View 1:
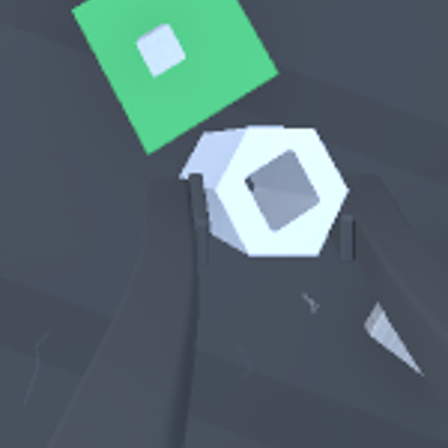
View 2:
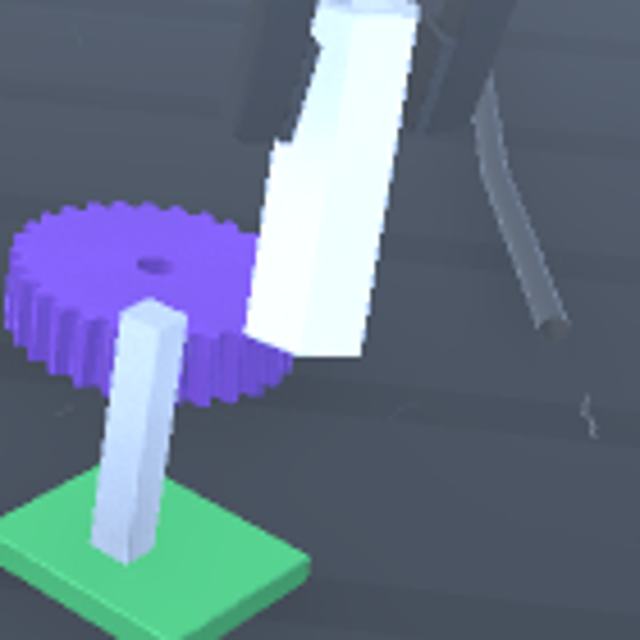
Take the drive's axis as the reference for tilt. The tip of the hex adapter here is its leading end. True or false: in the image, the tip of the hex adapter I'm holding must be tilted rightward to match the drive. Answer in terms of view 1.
True
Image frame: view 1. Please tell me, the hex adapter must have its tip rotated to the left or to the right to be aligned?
To the right.
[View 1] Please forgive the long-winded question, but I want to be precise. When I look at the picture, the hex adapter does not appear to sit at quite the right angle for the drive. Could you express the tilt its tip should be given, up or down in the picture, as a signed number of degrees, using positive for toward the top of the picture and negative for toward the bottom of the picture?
+7°
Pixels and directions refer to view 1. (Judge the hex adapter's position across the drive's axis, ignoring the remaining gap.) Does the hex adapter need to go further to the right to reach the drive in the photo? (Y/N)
N
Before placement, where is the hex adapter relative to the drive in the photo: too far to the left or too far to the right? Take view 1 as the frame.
It's too far to the right.
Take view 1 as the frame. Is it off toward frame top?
No
